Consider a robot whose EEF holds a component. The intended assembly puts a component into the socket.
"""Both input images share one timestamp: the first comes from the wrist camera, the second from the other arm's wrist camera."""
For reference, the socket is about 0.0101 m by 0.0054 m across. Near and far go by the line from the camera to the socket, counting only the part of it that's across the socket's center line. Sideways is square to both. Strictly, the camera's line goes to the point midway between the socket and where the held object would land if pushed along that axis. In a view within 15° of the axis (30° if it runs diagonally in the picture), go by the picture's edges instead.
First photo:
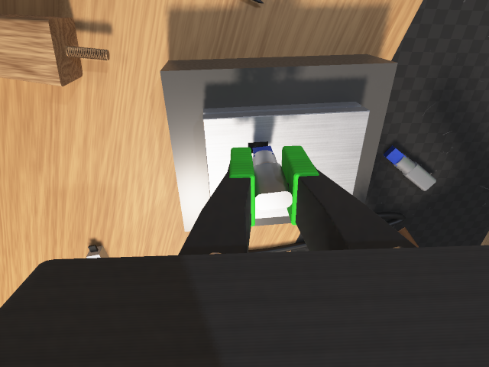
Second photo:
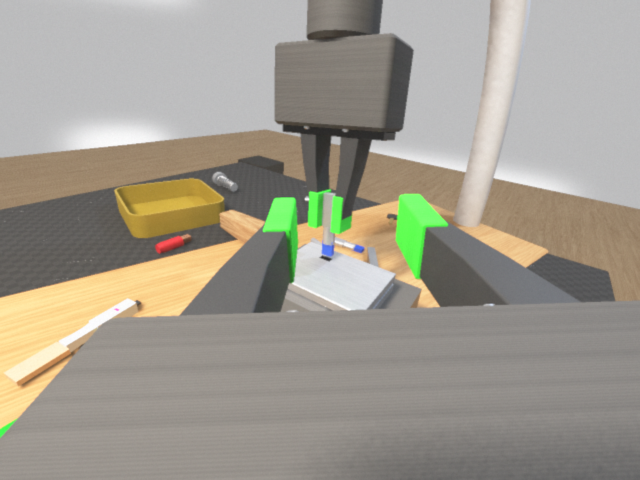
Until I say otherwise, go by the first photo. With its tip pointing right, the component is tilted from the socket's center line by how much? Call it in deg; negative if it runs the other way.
3
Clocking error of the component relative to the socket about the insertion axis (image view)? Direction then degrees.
CCW 5 deg
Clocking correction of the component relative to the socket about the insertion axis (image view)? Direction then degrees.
CW 5 deg
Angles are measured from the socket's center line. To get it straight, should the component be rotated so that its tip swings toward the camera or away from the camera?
Toward the camera
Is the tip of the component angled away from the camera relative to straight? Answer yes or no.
yes
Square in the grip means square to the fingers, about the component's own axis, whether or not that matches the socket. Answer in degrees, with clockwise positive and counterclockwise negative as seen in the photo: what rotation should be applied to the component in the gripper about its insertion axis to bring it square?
+5°
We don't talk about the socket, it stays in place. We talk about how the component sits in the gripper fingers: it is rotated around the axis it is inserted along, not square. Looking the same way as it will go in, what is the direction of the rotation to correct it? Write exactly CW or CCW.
CW
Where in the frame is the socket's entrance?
[258, 147]
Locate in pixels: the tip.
[262, 151]
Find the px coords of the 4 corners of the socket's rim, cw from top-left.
[249, 143], [267, 142], [267, 151], [249, 152]
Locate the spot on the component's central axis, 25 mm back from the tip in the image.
[266, 168]
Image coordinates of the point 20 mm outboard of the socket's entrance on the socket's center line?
[264, 163]
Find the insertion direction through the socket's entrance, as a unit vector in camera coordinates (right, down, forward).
[-0.11, -0.51, 0.86]
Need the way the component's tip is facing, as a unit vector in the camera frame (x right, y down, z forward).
[-0.02, -0.43, 0.90]
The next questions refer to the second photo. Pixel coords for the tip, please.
[327, 254]
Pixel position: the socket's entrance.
[325, 258]
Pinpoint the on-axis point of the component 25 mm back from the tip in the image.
[329, 228]
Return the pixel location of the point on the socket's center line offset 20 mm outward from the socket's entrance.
[327, 238]
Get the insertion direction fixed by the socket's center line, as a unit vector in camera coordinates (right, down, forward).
[-0.08, 0.89, 0.45]
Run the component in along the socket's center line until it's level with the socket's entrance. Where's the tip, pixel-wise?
[327, 258]
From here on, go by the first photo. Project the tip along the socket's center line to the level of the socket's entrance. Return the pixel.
[260, 147]
